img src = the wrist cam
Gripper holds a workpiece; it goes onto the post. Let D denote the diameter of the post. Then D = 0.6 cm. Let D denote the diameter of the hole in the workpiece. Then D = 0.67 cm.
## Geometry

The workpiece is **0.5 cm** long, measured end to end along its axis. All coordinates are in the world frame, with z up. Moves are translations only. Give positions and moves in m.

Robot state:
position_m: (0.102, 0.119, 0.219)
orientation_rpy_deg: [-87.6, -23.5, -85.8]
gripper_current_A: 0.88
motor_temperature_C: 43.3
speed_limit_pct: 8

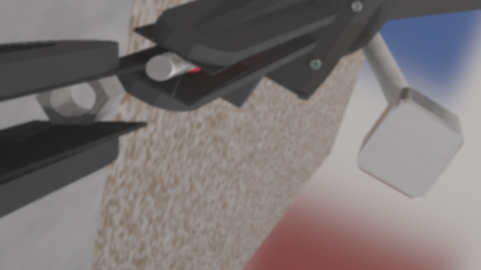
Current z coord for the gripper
0.219 m
